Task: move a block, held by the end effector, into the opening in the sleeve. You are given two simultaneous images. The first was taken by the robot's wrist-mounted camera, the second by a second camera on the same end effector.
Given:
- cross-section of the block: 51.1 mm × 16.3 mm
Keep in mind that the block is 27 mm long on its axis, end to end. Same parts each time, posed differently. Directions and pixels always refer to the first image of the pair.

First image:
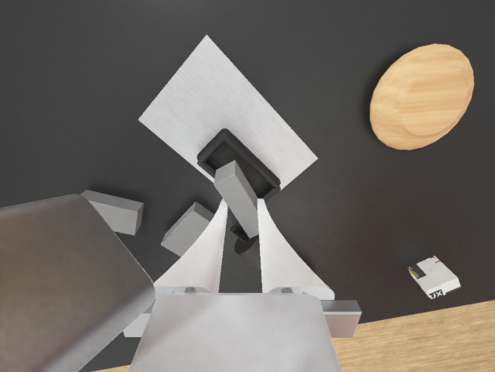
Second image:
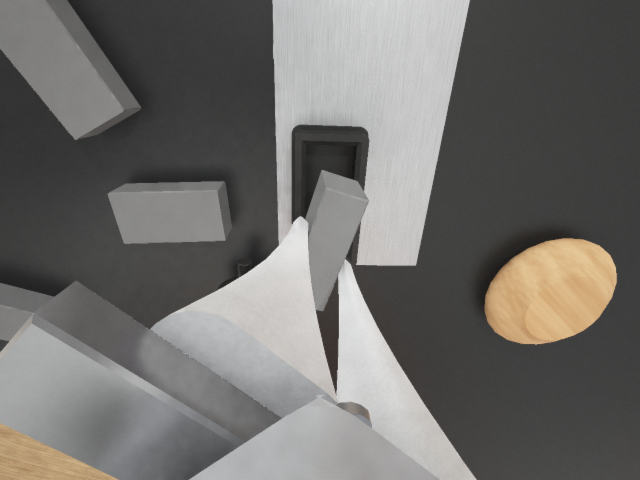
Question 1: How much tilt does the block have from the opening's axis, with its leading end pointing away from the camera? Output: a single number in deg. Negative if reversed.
1
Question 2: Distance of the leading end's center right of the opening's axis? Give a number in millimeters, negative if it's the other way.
0.6
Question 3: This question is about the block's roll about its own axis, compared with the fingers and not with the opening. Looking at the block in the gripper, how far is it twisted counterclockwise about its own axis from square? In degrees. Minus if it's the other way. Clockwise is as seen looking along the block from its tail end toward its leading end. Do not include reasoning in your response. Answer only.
29
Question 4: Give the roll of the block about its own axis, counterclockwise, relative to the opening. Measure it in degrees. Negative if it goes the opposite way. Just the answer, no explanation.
-16
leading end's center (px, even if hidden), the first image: (241, 190)

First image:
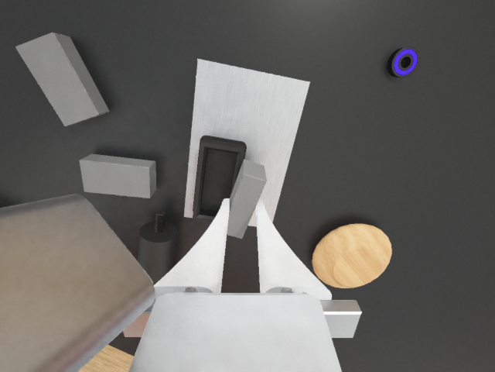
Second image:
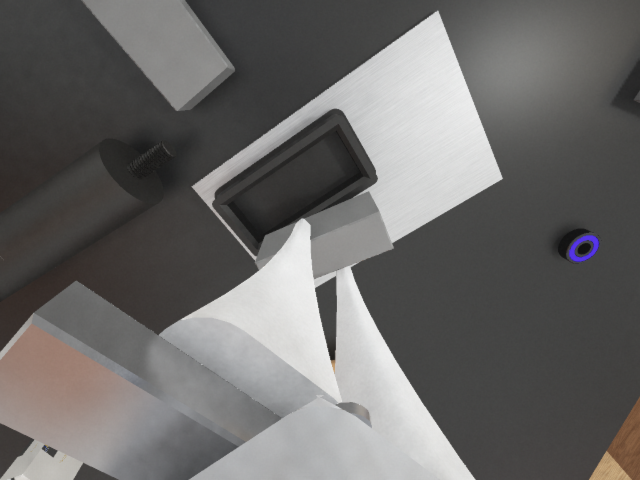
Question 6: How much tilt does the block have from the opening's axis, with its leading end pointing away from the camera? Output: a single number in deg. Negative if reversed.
-3
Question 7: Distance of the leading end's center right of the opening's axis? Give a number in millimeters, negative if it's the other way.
21.0
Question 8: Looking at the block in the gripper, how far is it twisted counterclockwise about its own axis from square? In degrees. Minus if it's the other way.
-19
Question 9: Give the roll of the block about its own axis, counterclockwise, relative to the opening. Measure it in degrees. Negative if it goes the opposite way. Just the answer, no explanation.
-9
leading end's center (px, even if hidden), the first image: (243, 190)
